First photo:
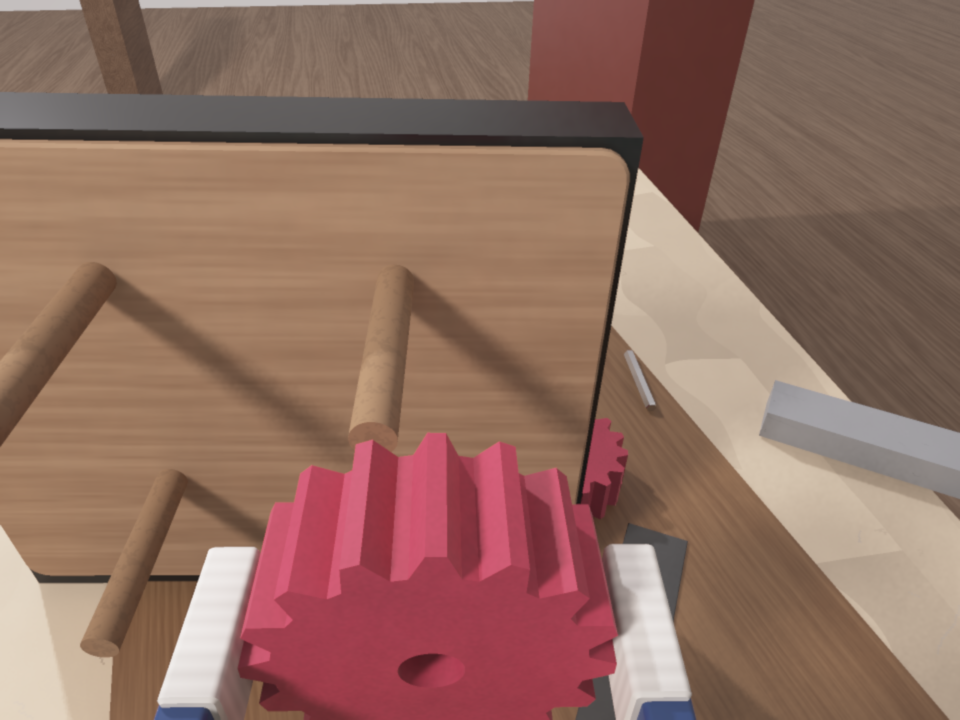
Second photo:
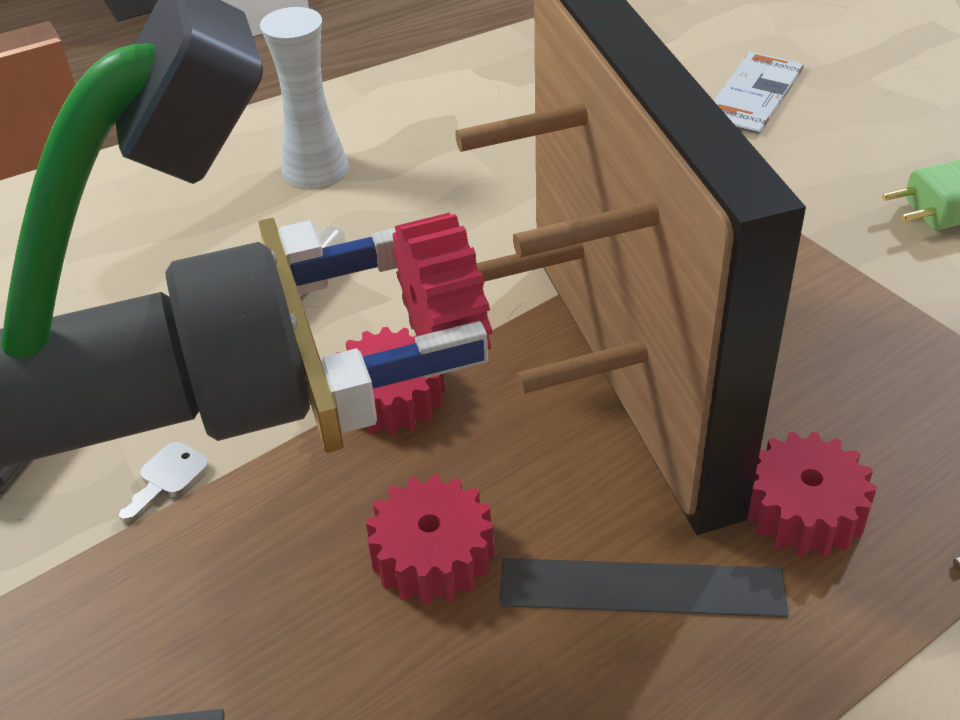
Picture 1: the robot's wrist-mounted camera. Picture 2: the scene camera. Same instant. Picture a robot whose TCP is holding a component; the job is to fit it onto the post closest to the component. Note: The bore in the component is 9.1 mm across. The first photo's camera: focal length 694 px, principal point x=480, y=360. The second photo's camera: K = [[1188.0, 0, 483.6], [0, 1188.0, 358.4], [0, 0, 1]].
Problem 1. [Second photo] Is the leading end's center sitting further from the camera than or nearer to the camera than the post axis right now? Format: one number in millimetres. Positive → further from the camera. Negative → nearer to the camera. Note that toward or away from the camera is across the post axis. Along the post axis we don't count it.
-7.6

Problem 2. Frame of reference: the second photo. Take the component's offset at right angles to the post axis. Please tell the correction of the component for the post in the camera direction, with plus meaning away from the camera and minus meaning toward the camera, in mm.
+7.6 mm

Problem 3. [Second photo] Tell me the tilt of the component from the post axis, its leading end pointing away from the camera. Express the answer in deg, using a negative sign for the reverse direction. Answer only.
1

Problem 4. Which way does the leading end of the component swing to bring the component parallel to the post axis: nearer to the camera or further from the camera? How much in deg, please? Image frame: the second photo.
nearer, 1°
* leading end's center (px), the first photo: x=432, y=548
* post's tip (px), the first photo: x=373, y=439
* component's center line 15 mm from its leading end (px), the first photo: x=431, y=638
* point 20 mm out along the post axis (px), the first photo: x=360, y=530
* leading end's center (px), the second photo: x=467, y=283
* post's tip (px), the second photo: x=516, y=245
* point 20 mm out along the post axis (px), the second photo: x=463, y=258
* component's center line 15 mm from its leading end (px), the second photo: x=426, y=293
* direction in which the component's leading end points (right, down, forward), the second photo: [0.94, -0.26, 0.21]
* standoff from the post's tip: 22.3 mm
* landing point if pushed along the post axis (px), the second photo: x=527, y=268
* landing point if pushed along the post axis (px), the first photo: x=437, y=446

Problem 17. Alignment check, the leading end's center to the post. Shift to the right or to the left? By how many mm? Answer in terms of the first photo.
left, 11.6 mm

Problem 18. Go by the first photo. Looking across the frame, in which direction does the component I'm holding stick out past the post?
To the right.

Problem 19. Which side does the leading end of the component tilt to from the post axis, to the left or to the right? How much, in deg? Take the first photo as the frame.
left, 1°
